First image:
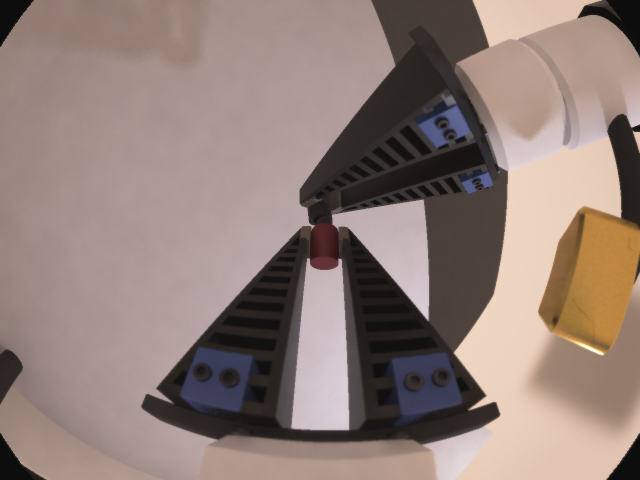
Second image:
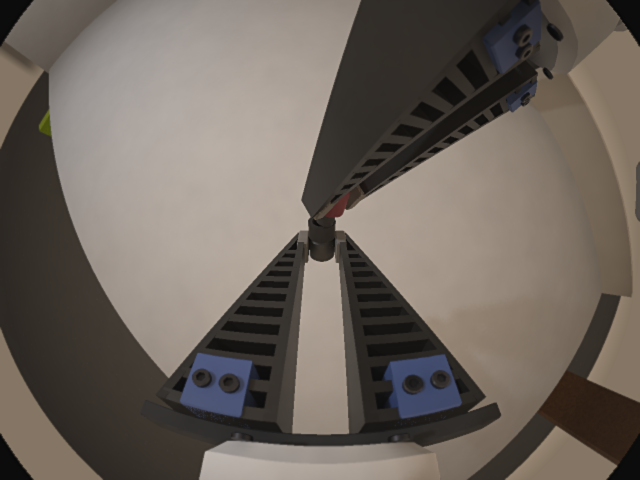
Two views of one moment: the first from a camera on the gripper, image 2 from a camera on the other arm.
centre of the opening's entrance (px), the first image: [320, 220]
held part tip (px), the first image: [325, 220]
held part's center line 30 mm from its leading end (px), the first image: [324, 260]
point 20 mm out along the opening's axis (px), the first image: [324, 247]
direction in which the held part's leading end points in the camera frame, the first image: [0.03, -0.83, 0.56]
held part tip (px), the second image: [324, 221]
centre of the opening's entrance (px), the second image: [321, 221]
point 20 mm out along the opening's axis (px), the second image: [321, 189]
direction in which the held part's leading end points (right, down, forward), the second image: [-0.22, 0.74, 0.63]
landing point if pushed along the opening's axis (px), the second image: [324, 226]
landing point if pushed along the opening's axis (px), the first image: [324, 216]
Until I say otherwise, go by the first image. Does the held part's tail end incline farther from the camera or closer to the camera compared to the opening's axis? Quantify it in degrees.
closer, 11 degrees
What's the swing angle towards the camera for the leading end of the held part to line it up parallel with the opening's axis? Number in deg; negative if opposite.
11
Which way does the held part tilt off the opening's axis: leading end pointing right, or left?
right
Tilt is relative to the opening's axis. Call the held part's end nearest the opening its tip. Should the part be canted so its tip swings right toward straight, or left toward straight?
Left
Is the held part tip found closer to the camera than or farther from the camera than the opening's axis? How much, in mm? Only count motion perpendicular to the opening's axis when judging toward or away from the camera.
closer, 5.0 mm
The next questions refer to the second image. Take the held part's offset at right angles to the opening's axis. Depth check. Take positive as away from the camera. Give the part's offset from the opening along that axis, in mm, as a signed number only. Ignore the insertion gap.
-5.6
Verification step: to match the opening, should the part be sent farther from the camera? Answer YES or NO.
YES
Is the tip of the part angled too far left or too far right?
Too far left
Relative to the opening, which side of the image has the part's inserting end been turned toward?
Left
